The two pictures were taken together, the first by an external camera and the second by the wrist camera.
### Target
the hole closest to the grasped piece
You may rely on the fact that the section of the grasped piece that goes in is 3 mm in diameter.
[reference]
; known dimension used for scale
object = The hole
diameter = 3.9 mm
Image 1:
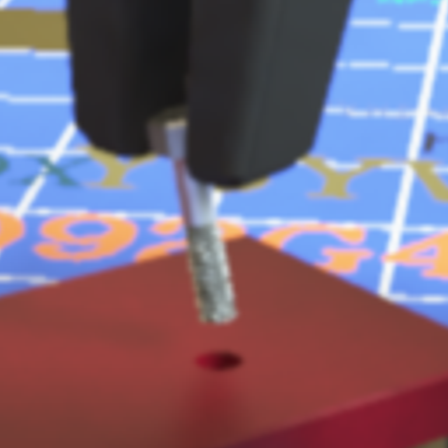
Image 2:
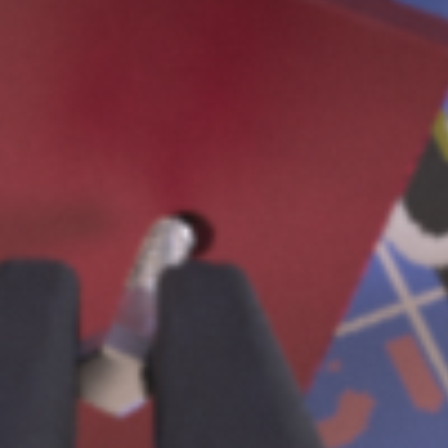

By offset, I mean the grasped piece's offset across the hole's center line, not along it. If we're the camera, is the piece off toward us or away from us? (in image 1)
away from us

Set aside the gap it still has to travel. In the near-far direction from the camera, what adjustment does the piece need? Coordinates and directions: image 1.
Move it nearer the camera.

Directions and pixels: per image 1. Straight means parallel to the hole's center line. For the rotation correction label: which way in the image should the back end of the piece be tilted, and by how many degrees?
Right, 10°
